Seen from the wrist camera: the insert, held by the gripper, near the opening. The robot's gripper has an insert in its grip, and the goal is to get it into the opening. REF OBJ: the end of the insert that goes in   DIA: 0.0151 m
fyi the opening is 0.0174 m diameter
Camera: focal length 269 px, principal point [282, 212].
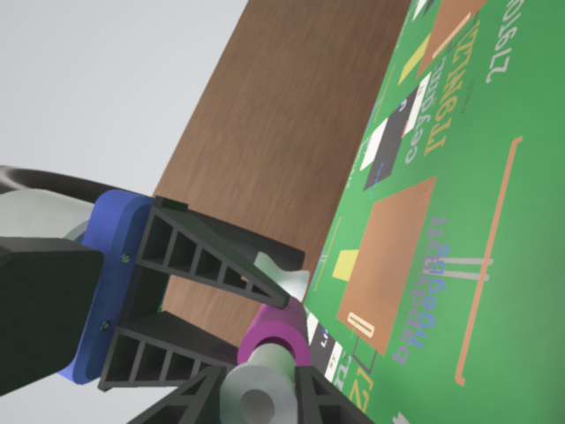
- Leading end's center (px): [271, 368]
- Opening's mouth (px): [273, 359]
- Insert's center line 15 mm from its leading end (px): [260, 399]
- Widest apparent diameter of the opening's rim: 46 px
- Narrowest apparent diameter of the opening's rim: 44 px
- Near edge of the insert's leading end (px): [276, 344]
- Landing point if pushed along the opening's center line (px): [277, 340]
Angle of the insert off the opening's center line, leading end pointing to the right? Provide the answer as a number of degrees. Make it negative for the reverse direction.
+5
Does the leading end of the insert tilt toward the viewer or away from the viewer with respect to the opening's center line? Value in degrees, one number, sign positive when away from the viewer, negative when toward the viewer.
-4
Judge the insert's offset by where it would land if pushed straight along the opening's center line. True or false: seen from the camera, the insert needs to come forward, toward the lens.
False
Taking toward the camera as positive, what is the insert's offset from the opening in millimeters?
7.2 mm
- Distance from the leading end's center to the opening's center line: 7.2 mm
